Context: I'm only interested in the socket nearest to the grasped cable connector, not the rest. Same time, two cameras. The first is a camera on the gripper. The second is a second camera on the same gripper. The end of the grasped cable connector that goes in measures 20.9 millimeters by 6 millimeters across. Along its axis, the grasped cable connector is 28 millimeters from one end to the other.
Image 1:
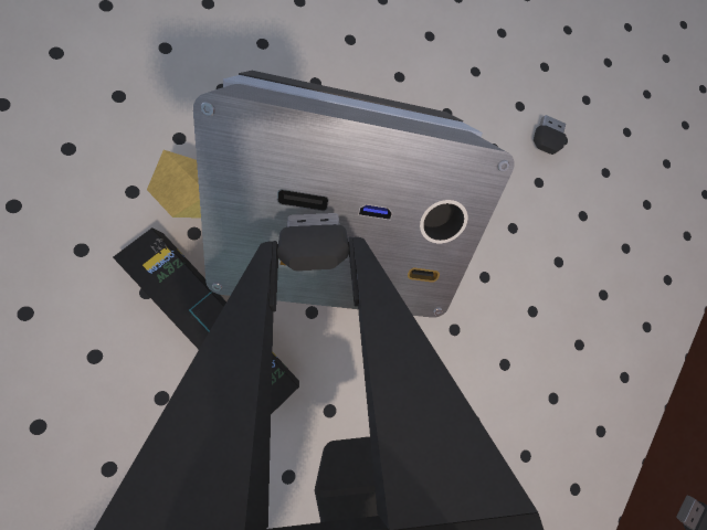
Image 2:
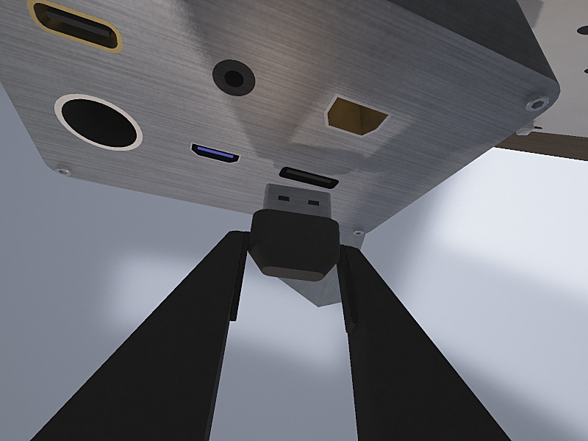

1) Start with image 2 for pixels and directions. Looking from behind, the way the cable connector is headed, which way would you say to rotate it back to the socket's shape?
Clockwise.
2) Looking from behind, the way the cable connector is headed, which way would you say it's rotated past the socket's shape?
Counterclockwise.
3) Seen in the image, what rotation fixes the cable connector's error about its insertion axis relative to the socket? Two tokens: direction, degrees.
clockwise 11
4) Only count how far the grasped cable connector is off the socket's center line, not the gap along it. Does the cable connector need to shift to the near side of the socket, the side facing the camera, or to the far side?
far
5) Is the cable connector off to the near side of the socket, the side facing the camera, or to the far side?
near
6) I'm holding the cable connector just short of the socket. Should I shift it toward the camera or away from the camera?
I should shift it away from the camera.
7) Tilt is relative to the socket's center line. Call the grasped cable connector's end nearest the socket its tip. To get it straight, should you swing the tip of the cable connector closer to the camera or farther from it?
closer
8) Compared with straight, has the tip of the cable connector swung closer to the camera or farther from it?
farther
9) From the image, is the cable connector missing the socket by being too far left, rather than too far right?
Yes
